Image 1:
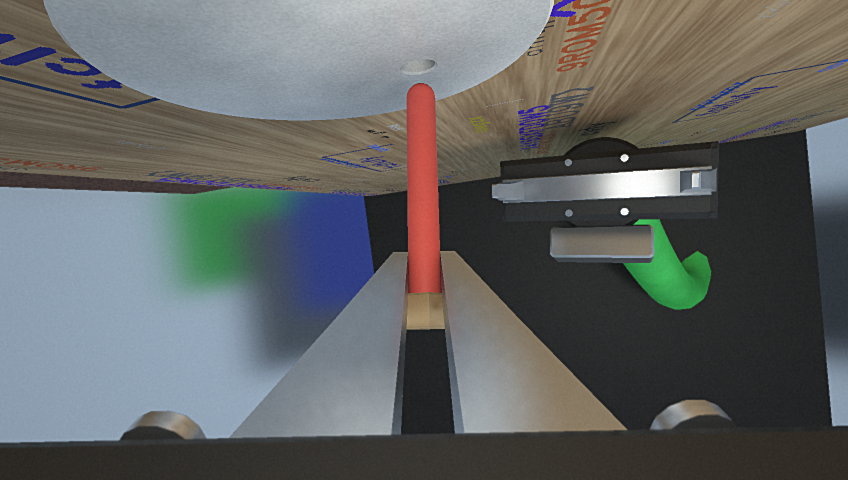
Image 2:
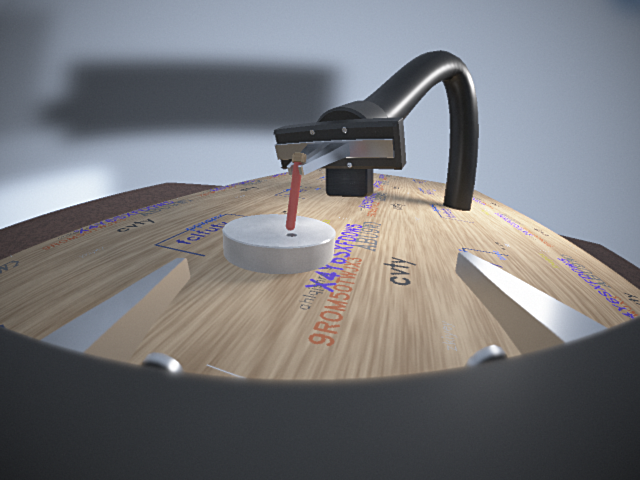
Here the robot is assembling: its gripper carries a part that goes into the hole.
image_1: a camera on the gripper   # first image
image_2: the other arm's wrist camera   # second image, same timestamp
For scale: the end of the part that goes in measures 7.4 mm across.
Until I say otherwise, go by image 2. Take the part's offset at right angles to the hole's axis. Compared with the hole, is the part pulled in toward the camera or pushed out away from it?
Pulled in

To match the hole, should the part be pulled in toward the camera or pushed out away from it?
Pushed out

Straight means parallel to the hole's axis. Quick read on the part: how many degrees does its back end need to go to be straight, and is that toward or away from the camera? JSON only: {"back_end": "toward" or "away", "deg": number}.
{"back_end": "toward", "deg": 17}

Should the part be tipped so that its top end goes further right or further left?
left

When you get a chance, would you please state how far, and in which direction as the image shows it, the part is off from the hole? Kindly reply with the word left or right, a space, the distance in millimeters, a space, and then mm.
left 1.3 mm

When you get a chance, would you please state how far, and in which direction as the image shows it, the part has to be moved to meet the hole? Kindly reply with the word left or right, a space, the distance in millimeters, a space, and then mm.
right 1.3 mm

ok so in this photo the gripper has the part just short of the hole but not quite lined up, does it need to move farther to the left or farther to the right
farther to the right
